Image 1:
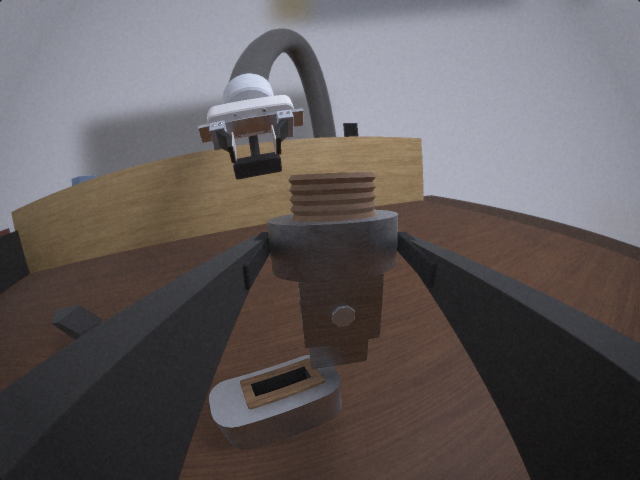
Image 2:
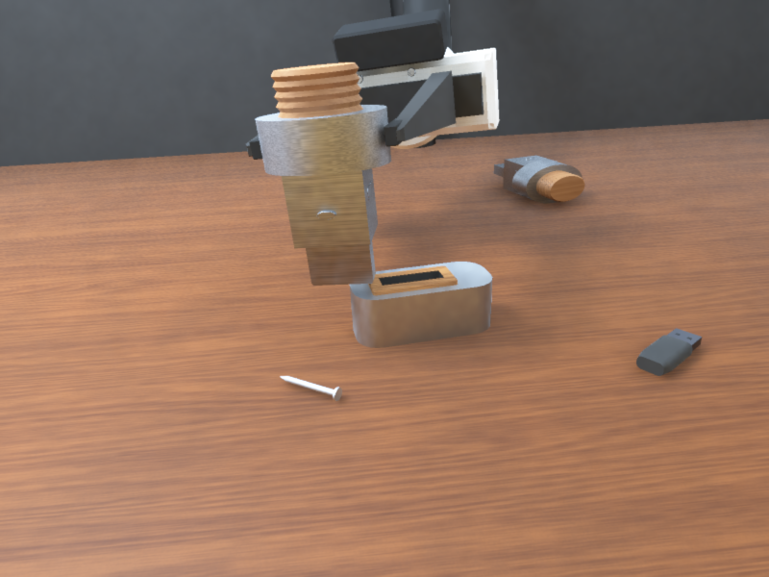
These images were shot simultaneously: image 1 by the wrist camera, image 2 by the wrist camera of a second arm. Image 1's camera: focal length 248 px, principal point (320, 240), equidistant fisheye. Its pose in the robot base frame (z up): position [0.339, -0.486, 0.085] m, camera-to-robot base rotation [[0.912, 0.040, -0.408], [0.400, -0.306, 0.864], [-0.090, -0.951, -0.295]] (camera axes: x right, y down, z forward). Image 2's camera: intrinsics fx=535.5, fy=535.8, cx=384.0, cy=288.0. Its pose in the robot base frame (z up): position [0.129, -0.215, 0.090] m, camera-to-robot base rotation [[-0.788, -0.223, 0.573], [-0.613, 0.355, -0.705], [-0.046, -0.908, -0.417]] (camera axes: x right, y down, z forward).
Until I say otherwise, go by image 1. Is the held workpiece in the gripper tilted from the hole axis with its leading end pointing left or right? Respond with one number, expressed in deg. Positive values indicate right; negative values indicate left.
-3

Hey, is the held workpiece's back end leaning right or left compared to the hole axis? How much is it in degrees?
Right, 3°

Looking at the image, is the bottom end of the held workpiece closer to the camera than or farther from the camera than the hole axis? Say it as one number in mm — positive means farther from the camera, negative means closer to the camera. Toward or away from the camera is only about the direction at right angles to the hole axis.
8

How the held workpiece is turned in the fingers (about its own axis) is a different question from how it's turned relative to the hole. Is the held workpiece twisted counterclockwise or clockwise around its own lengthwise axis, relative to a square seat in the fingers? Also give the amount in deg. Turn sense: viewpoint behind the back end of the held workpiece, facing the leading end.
Counterclockwise, 8°

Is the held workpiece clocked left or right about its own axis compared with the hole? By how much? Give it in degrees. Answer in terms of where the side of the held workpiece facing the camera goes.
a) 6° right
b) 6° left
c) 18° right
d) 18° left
d

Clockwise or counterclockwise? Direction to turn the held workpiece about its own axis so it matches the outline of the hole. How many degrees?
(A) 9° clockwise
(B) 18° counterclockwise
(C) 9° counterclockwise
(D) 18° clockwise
B

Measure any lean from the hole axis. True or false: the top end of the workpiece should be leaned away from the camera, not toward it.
False

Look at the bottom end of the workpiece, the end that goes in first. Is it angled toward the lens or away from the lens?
toward

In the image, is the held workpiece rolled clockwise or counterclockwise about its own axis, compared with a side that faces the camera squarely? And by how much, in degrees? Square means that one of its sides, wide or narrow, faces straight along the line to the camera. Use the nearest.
Counterclockwise, 11°
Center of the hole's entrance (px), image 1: (280, 381)
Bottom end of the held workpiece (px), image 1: (338, 360)
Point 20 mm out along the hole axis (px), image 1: (273, 355)
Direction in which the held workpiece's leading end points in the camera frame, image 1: [0.05, 0.96, 0.26]
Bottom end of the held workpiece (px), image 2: (344, 280)
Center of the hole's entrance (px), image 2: (411, 277)
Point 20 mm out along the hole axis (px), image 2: (410, 240)
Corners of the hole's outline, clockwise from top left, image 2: (378, 278), (438, 270), (444, 277), (382, 285)
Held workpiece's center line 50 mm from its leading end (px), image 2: (330, 182)
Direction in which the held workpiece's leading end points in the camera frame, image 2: [0.09, 0.90, 0.44]
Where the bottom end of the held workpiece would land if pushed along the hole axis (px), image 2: (344, 284)
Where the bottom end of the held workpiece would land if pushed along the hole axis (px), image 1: (338, 362)
